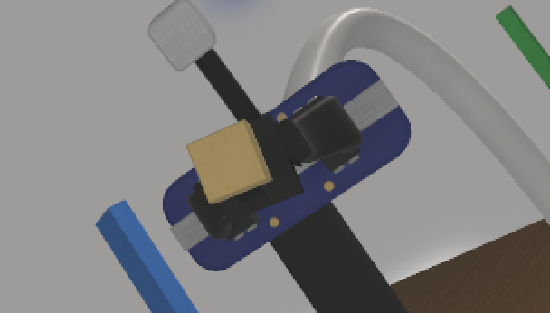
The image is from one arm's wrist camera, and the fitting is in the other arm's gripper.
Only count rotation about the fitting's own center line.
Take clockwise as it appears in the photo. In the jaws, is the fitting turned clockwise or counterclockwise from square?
clockwise

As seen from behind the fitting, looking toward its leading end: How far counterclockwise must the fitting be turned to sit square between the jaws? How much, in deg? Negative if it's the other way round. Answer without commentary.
-13

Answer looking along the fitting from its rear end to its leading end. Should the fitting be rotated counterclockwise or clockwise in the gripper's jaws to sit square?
clockwise

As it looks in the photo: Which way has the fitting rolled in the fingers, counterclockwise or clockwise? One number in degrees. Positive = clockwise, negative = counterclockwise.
13
